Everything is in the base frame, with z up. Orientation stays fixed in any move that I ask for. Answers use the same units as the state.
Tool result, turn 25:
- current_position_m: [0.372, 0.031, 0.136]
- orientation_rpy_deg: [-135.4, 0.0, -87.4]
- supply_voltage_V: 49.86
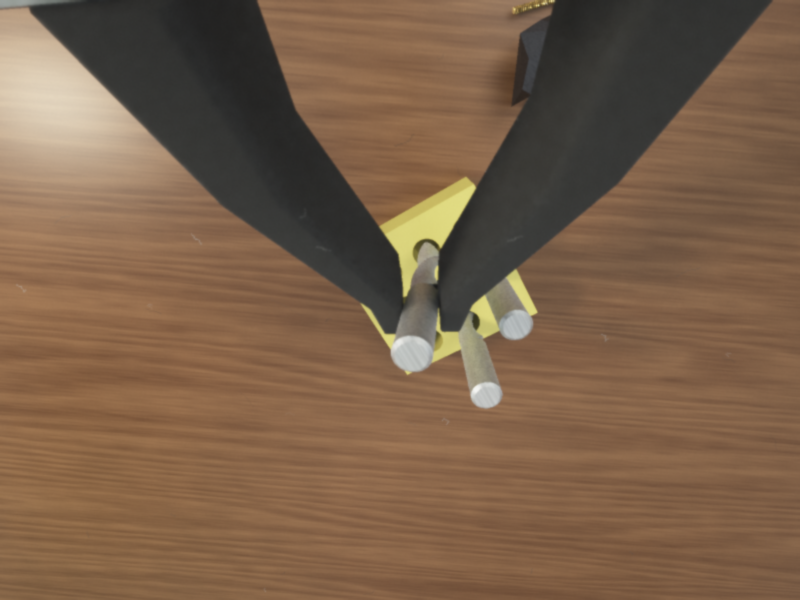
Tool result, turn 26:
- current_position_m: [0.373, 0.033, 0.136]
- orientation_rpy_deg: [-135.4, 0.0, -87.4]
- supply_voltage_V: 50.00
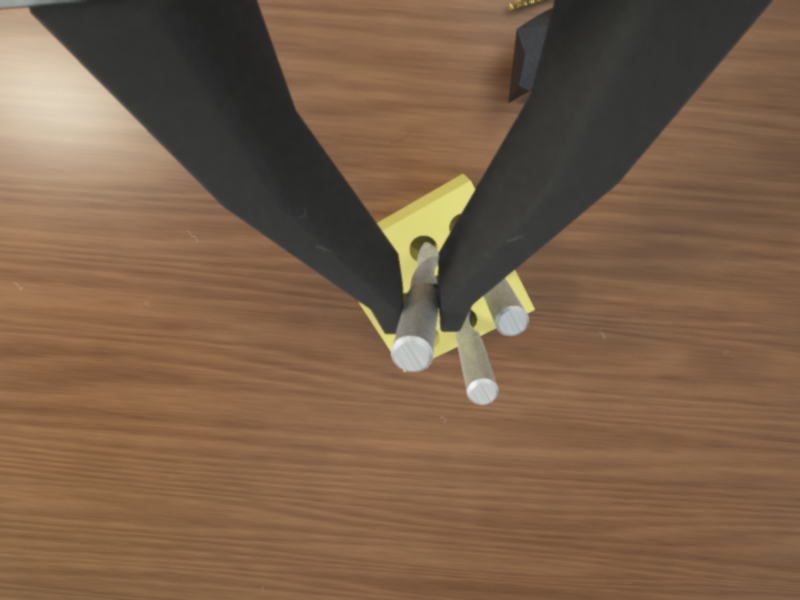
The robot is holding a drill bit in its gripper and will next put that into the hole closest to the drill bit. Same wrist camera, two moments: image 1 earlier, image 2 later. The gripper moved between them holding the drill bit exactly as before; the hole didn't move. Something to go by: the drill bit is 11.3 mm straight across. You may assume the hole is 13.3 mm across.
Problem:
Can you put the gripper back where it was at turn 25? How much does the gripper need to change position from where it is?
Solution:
[-0.001, -0.002, 0.000]
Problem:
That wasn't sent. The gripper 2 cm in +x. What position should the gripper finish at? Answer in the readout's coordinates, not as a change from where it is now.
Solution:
[0.393, 0.033, 0.136]
